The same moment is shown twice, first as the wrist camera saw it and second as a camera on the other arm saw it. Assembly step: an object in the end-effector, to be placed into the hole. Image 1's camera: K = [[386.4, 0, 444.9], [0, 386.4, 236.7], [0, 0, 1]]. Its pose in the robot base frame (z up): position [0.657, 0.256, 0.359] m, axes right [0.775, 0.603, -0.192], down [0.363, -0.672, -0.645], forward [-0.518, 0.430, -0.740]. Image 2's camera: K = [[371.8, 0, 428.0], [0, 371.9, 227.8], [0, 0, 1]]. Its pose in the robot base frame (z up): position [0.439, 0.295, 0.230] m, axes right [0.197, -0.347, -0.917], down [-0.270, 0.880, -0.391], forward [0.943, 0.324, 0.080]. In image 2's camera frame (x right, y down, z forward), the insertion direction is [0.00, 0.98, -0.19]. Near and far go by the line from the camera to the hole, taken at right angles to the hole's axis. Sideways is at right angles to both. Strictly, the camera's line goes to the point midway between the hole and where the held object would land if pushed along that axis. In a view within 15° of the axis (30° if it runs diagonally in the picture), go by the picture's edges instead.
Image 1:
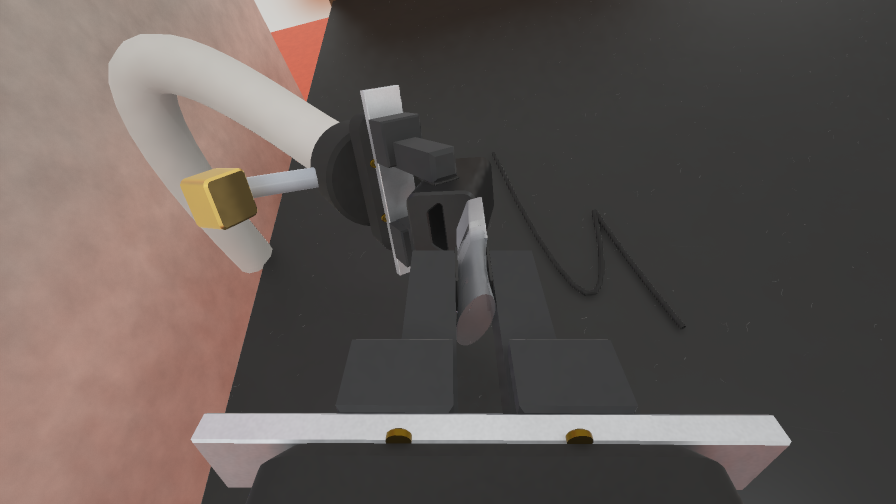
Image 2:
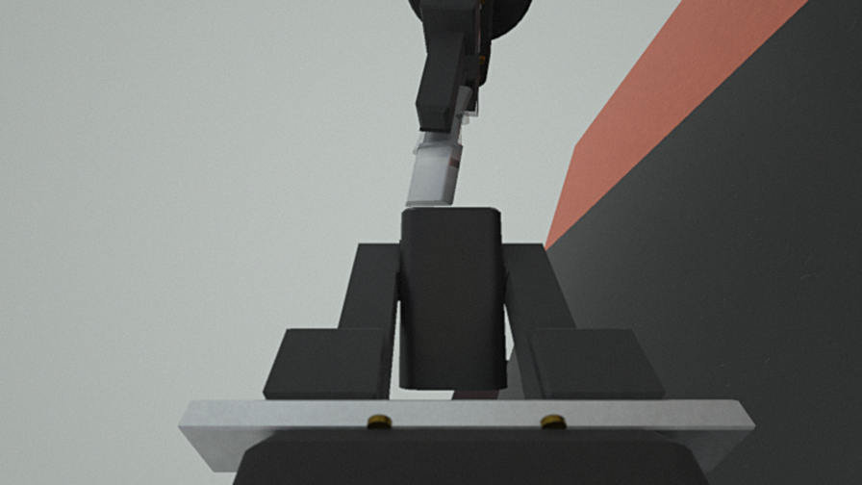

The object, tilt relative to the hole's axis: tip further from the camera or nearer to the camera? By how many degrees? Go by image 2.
11° nearer

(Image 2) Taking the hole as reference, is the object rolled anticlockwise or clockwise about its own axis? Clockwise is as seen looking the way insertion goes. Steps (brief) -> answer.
Across its tip, its midline runs from x=403, y=204 to x=448, y=202
Matched to the hole, that would run from x=401, y=199 to x=450, y=207
So it's rolled about 25° clockwise
=> clockwise

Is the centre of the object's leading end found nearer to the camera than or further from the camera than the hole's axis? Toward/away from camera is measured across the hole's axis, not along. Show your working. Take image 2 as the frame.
Image 2: tip at x=425, y=203, hole at x=451, y=215
Image 1: tip at x=467, y=216, hole at x=437, y=228
Let g be the gap along the axis, d the offset away from image 2's camera, and s the offset to the right in image 2
s ≈ -9.4 mm
In image 2 it looks 4.7 mm out along the axis: 0.97 g - 0.22 d - 0.01 s = 4.7
In image 1 it looks 8.4 mm across the axis (right is positive): 0.85 d + 0.53 s = 8.4
Solving: g = 8.3 mm, d = 15.7 mm
=> further
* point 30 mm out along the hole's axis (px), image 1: x=418, y=262
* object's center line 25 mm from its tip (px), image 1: x=470, y=255
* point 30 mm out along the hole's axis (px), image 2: x=450, y=135
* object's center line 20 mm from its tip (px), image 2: x=434, y=160
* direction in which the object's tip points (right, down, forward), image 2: [-0.18, 0.91, -0.37]
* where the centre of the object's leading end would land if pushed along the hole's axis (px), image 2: x=425, y=224
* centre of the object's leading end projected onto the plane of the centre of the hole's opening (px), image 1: x=470, y=208
